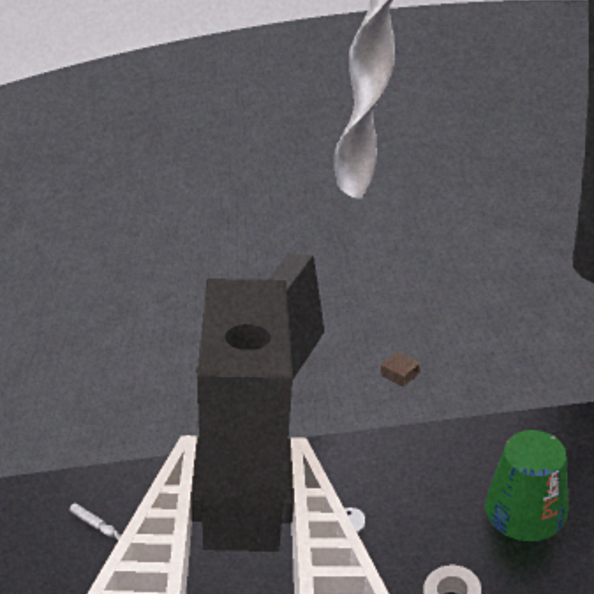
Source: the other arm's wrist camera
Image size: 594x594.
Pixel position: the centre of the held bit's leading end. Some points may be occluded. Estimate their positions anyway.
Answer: x=349, y=189

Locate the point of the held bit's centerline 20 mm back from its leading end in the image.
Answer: x=367, y=86

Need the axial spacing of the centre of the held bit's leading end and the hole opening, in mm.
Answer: 25.3

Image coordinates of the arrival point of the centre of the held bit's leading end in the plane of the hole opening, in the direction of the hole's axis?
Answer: x=338, y=306

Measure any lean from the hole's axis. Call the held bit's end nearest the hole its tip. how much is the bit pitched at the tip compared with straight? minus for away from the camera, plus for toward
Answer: -2°

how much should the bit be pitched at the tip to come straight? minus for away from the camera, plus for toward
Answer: +2°

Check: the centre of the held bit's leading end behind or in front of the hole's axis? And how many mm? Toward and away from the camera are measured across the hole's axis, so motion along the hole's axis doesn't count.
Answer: 12.9 mm behind

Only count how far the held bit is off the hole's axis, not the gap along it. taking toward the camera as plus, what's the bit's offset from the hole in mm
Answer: -12.9 mm
